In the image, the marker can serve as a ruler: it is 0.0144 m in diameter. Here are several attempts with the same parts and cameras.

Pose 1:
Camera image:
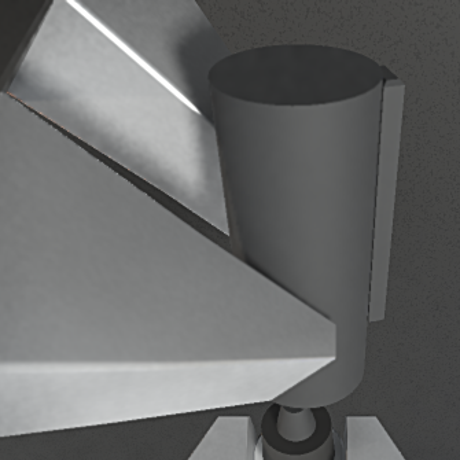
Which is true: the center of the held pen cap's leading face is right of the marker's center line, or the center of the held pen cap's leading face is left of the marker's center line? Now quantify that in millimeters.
right, 2 mm

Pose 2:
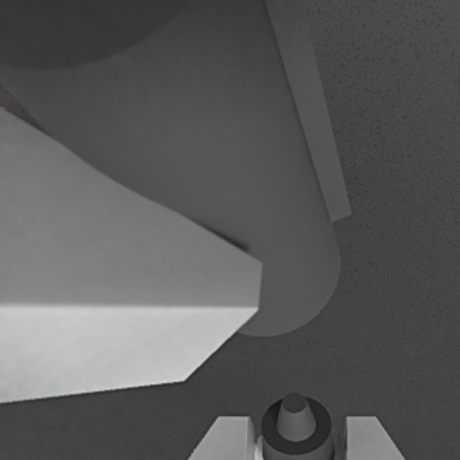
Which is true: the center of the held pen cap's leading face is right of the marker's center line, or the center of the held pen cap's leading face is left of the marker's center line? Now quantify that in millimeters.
left, 2 mm

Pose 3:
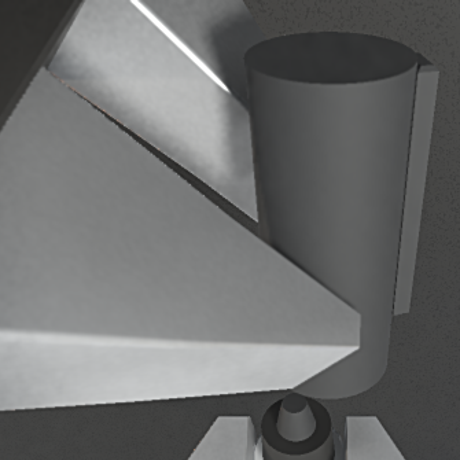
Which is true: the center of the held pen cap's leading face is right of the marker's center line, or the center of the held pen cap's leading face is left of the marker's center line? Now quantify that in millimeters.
right, 6 mm

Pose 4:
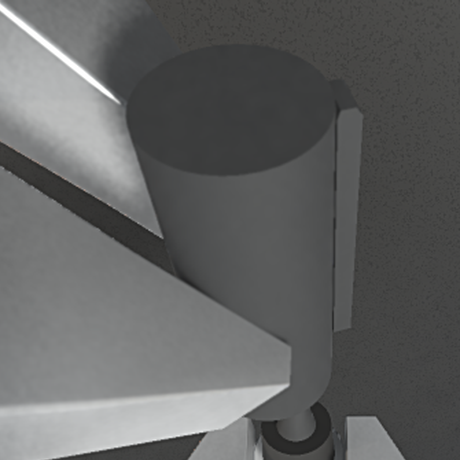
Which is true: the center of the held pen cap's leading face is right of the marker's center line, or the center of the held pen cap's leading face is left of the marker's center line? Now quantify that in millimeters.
left, 3 mm

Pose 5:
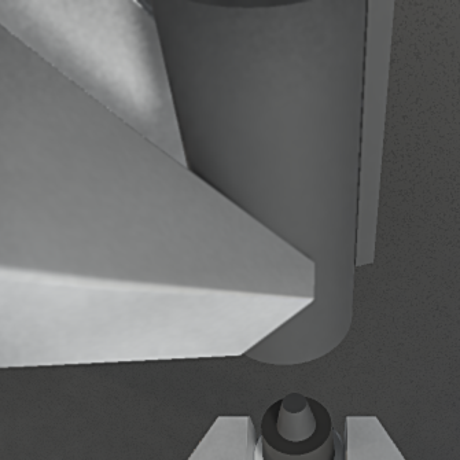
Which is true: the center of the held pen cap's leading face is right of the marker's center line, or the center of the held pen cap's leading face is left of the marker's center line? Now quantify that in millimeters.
0 mm

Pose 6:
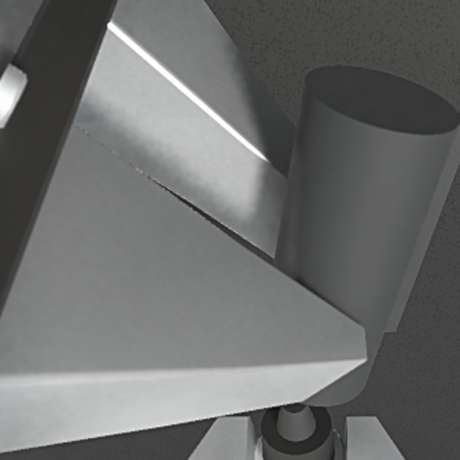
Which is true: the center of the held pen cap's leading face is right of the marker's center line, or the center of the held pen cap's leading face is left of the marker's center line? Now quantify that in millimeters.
right, 3 mm

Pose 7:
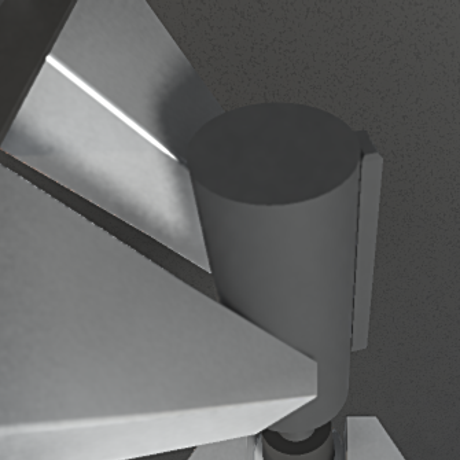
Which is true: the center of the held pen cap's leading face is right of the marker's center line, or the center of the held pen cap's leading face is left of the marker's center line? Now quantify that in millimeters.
0 mm

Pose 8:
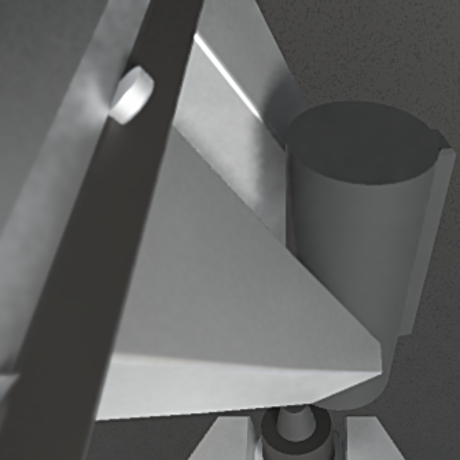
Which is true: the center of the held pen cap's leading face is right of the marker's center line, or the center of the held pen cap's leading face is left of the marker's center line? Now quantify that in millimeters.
right, 8 mm
